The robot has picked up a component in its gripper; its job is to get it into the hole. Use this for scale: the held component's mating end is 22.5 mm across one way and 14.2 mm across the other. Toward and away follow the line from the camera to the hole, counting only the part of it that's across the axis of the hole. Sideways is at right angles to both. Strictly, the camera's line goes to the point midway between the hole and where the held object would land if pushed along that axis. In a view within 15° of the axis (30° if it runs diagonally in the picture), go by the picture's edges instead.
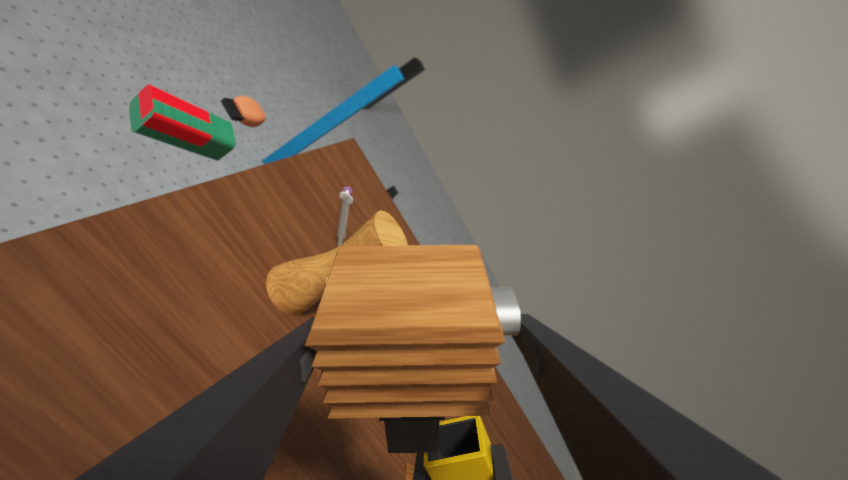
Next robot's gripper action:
Tilt the component's rear end 13 deg left and 16 deg away from the camera, pivoting on its tip. Move the component 15.6 mm right and 7.2 mm toward the camera. Then slide it straight in.
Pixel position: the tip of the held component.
(413, 437)
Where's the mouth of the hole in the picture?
(452, 438)
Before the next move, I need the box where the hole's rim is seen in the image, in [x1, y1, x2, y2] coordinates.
[428, 419, 478, 460]
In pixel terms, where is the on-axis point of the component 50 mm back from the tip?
(410, 372)
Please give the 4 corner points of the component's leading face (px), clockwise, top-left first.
(391, 423), (435, 422), (436, 452), (389, 453)
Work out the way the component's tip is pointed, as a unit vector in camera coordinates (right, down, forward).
[0.00, 0.83, 0.56]
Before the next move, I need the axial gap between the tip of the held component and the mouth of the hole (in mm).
6.9 mm
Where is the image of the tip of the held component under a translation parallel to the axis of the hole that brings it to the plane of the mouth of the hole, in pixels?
(418, 445)
